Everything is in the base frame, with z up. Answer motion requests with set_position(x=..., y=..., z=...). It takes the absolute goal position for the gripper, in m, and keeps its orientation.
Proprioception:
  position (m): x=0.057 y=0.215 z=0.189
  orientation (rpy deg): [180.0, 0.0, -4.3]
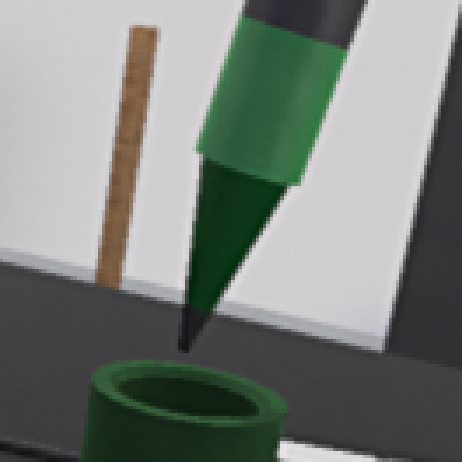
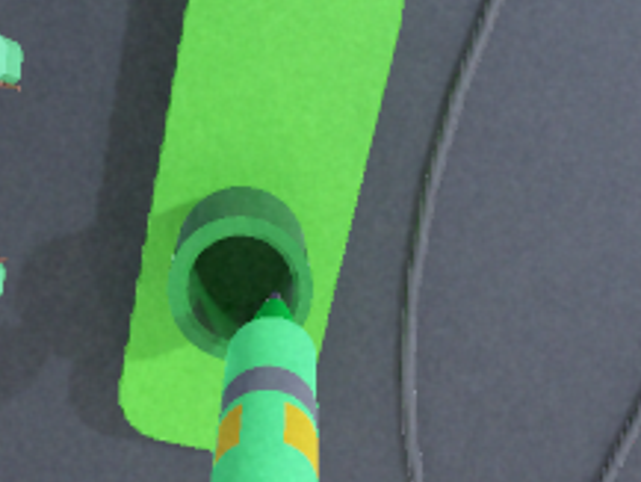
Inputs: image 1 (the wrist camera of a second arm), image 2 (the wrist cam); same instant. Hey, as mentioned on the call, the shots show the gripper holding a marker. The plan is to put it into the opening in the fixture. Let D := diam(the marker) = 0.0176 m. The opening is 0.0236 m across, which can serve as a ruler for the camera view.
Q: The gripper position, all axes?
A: x=0.057 y=0.215 z=0.189
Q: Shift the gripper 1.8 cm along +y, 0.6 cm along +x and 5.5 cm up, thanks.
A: set_position(x=0.063, y=0.233, z=0.244)
